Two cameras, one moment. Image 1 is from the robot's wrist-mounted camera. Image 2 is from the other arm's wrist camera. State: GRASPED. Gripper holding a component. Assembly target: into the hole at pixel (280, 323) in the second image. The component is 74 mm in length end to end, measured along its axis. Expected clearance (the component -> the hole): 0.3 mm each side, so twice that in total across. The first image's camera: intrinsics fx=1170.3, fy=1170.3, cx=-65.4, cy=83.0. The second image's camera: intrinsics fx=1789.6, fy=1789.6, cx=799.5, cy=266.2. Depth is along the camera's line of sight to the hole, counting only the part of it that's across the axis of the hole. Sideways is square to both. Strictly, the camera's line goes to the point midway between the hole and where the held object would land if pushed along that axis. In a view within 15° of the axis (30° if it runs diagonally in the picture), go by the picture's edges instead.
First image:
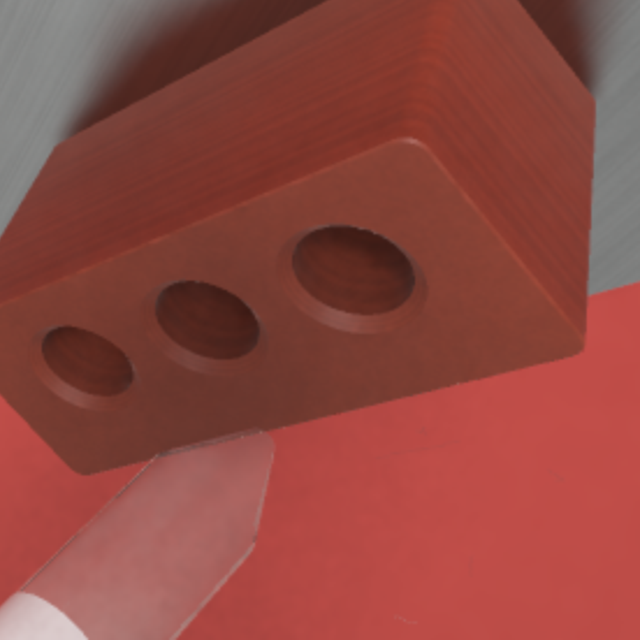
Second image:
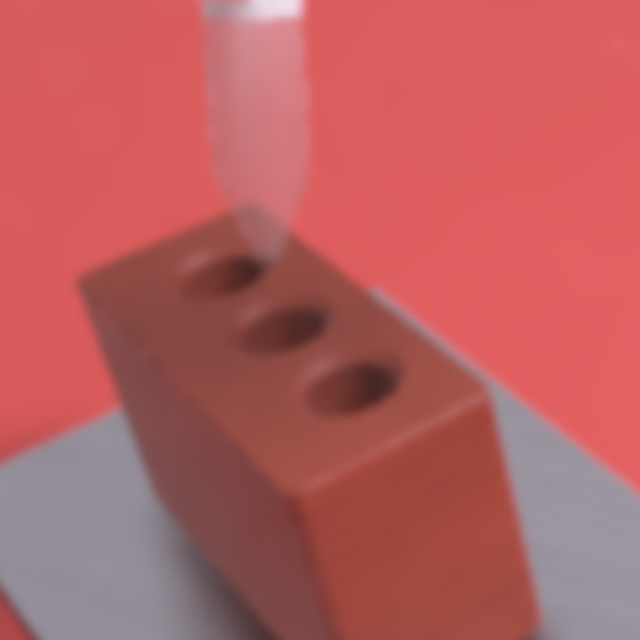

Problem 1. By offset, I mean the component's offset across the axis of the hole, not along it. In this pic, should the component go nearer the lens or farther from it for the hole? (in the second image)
Farther
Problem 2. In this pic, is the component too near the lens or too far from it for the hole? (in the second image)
Too near
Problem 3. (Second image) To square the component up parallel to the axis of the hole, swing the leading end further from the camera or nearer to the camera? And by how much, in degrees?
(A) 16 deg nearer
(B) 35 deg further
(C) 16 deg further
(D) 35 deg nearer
C
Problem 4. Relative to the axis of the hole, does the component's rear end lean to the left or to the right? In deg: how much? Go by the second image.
12 deg right
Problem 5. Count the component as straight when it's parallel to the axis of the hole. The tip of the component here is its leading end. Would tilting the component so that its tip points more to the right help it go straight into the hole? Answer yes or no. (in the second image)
yes
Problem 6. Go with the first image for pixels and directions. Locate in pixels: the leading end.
(261, 440)
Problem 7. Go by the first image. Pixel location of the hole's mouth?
(203, 329)
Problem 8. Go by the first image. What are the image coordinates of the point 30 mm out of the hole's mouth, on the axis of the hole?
(134, 510)
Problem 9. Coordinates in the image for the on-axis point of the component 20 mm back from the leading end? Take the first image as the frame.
(159, 548)
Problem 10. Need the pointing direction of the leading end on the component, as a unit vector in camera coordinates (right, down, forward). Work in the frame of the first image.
[0.71, -0.39, 0.59]
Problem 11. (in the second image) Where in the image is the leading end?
(268, 256)
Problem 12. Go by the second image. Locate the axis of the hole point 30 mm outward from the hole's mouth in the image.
(232, 163)
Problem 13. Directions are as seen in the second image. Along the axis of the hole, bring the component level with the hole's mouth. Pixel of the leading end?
(300, 364)
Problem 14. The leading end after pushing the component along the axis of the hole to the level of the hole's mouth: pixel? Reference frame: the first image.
(297, 319)
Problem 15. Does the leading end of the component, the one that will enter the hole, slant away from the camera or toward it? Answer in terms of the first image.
away
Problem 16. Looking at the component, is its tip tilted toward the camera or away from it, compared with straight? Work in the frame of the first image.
away
